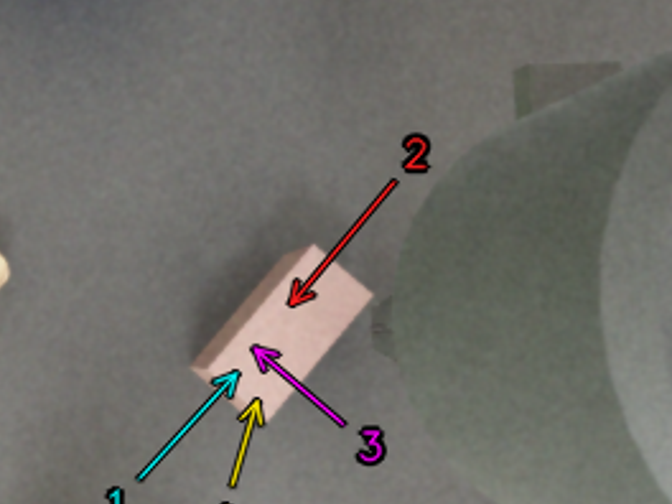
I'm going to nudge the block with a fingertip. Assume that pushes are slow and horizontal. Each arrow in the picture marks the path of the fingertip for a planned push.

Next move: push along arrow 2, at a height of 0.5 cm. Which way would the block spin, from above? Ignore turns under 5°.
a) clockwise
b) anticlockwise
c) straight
c
